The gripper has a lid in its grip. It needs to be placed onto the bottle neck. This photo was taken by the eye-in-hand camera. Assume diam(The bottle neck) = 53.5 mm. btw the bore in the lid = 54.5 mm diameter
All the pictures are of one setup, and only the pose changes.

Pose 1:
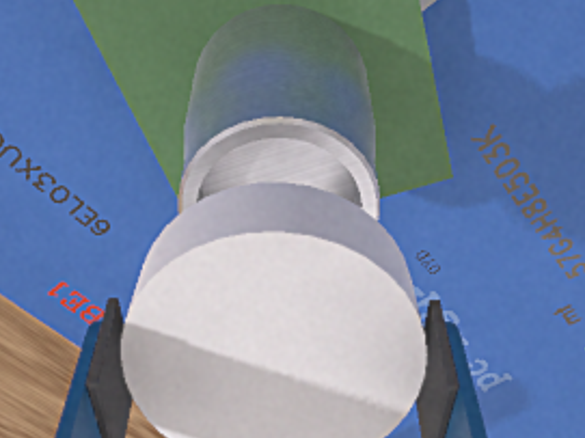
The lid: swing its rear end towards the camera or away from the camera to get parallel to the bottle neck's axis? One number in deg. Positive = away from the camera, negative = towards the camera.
8
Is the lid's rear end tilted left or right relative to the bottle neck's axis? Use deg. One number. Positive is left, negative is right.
1
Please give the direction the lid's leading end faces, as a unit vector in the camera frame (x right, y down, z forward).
[0.02, -0.63, 0.77]

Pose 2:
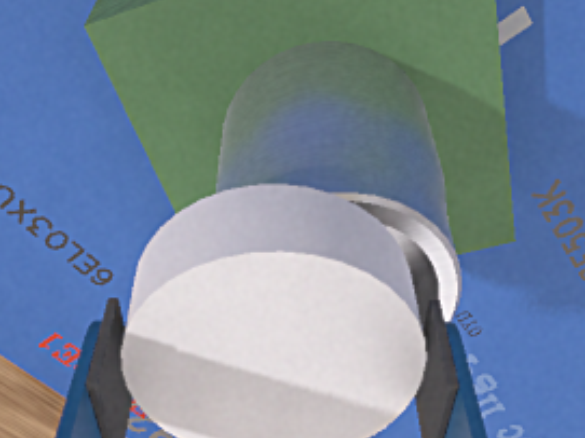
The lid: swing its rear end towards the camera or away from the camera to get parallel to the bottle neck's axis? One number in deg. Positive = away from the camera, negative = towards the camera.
-1
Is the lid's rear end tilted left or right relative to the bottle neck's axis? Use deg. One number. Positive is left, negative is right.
-1
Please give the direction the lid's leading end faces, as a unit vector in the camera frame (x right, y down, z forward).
[-0.01, -0.74, 0.67]
